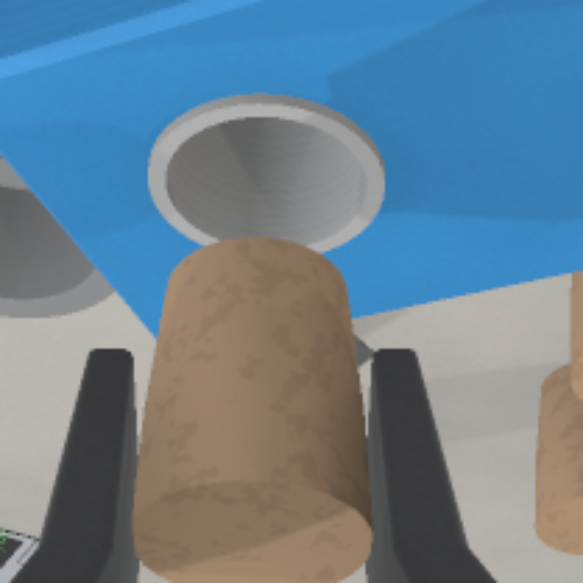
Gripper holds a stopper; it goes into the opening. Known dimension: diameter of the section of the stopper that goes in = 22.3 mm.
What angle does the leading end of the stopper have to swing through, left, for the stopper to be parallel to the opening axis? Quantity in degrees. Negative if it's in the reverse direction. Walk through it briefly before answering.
Leading end at (256, 295)
20 mm back along its center line: (253, 455)
If it were straight, that would be at (246, 457)
The difference has a component of 6.5 px right
At about 9.99 px/mm, that's 6.5 / 9.99 = 0.7 mm
Its back end leans asin(0.7 / 20) = 2° that way, so its leading end points left
=> -2
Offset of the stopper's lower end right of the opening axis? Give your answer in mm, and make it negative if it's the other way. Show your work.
Leading end at (256, 295), opening at (266, 186)
Gap along the axis ≈ 18.8 mm
Pushed straight in, it lands at (265, 158)
Its miss has a component of 2.3 px left
Scale that way ≈ 8.82 px/mm
Offset = 2.3 / 8.82 = 0.3 mm
=> -0.3
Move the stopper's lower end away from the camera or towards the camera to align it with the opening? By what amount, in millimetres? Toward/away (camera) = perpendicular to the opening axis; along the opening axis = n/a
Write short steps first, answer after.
Leading end at (256, 295), opening at (266, 186)
Gap along the axis ≈ 18.8 mm
Pushed straight in, it lands at (265, 158)
Its miss has a component of 27.9 px towards the camera
Scale that way ≈ 5.83 px/mm
Offset = 27.9 / 5.83 = 4.8 mm
=> away, 4.8 mm
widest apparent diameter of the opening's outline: 201 px
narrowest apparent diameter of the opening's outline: 131 px
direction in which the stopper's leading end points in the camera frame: [0.02, -0.86, 0.51]
